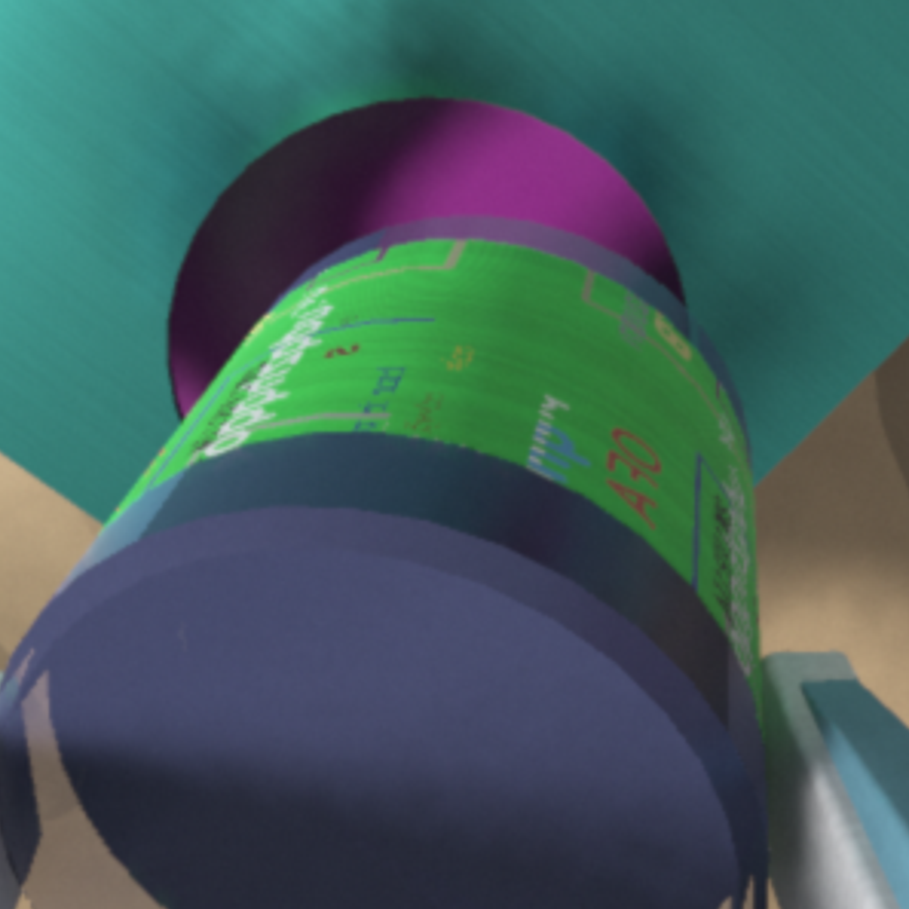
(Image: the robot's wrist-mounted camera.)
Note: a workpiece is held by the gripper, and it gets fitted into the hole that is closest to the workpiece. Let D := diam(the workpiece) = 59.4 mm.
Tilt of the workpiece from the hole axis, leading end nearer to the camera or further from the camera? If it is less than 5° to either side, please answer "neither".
neither
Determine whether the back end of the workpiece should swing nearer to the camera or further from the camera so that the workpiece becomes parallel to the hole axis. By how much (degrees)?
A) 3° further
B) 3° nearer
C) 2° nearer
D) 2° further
B
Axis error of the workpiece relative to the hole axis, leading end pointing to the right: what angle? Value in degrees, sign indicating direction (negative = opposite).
11
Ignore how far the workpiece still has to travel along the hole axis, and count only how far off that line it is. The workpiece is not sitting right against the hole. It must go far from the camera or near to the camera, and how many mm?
Near to the camera, by 6.3 mm.
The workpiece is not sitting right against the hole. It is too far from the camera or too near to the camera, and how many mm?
Too far from the camera, by 6.3 mm.
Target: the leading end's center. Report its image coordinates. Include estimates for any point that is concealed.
(484, 459)
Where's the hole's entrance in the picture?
(427, 361)
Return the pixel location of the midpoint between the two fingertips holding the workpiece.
(391, 747)
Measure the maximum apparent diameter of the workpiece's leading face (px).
484 px
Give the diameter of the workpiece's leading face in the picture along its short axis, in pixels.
423 px
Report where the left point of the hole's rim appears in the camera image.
(169, 377)
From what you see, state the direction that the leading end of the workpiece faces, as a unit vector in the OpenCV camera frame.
[0.20, -0.44, 0.88]
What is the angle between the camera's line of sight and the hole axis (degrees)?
20°
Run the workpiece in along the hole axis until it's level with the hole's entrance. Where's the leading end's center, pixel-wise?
(478, 405)
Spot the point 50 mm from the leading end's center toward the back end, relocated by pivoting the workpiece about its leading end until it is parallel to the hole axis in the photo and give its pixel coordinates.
(510, 706)
